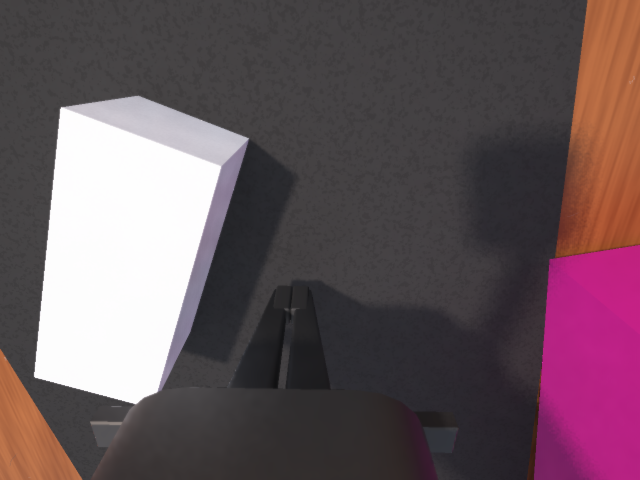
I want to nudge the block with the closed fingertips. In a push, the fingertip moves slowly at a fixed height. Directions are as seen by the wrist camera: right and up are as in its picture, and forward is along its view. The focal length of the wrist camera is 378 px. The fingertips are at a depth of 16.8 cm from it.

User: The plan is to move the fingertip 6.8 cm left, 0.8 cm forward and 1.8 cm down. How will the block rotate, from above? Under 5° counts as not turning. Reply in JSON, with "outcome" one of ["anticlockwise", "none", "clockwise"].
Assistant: {"outcome": "clockwise"}

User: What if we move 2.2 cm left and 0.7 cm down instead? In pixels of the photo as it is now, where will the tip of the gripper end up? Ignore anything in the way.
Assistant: (242, 307)
